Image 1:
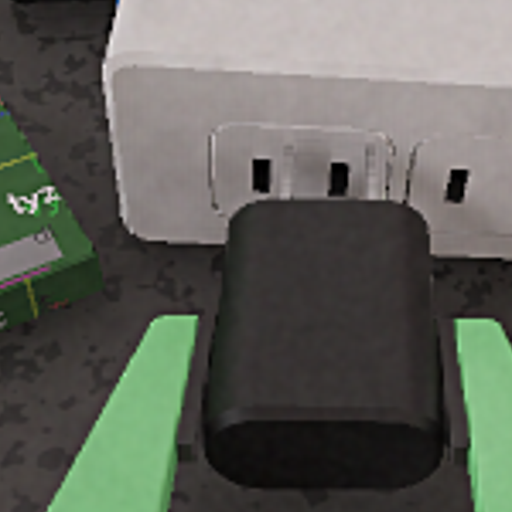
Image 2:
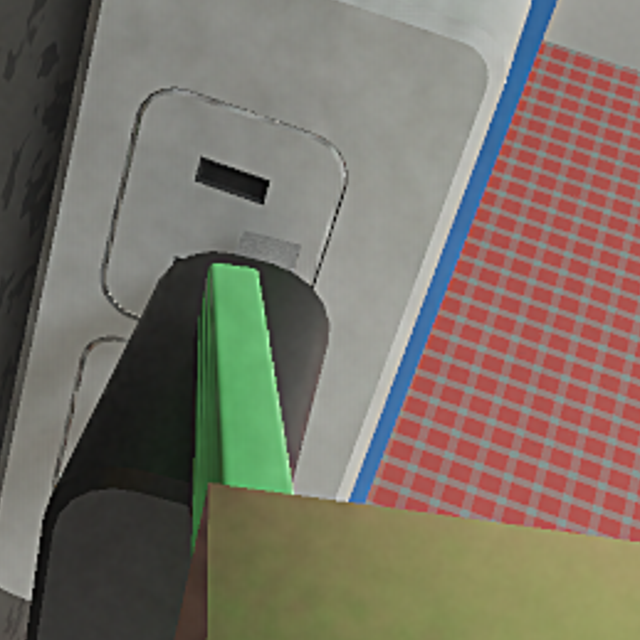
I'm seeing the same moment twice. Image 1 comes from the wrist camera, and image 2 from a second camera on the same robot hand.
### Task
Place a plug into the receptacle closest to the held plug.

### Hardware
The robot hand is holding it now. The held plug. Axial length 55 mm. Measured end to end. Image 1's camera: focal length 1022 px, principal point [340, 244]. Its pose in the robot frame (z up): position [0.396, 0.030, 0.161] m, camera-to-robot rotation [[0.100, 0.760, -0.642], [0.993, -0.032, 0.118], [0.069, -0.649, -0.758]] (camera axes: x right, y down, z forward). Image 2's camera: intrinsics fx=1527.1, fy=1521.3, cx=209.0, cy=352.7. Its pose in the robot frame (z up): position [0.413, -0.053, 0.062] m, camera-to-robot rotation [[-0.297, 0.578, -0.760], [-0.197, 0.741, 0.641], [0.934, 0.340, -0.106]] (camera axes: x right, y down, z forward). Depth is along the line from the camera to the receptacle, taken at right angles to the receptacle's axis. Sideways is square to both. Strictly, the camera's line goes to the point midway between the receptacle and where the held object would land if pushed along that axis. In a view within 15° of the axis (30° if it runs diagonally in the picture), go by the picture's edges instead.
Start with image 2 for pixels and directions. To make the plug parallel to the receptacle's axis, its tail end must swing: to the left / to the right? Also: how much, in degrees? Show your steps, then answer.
Tip at [260, 292]
50 mm back along its center line: [150, 584]
If it were straight, that would be at [110, 572]
The difference has a component of 40.1 px to the right
At about 12.21 px/mm, that's 40.1 / 12.21 = 3.3 mm
Its tail end leans asin(3.3 / 50) = 4° that way, so its tip points to the left
Answer: Left, 4 degrees
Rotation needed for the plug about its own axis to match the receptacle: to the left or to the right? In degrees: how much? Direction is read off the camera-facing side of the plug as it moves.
Right, 4 degrees
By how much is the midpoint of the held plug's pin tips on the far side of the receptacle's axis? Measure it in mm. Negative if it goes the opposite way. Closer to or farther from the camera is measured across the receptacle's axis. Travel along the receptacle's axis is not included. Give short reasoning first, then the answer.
Image 2: tip at [260, 292], receptacle at [218, 231]
Image 1: tip at [330, 157], receptacle at [300, 178]
Let g be the gap along the axis, d the offset away from image 2's camera, and s the offset to the right in image 2
s ≈ 7.3 mm
In image 2 it looks 3.1 mm out along the axis: 0.5 g + 0.86 d - 0.04 s = 3.1
In image 1 it looks -3.4 mm out along the axis: 0.72 g + 0.15 d - 0.68 s = -3.4
Solving: g = 1.5 mm, d = 3.1 mm
Answer: 3.1
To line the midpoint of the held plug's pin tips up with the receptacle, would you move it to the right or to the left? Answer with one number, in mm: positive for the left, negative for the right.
7.3
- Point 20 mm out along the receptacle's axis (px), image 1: [295, 272]
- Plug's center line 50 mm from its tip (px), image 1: [324, 419]
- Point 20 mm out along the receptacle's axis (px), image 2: [163, 318]
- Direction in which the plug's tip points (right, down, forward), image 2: [0.21, -0.51, 0.83]
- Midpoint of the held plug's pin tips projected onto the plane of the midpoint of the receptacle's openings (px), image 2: [264, 285]
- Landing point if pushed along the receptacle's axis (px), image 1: [330, 151]
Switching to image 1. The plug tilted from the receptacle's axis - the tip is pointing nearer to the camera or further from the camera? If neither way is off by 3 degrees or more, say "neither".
Further
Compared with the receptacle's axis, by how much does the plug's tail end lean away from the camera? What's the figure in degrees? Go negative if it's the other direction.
-4
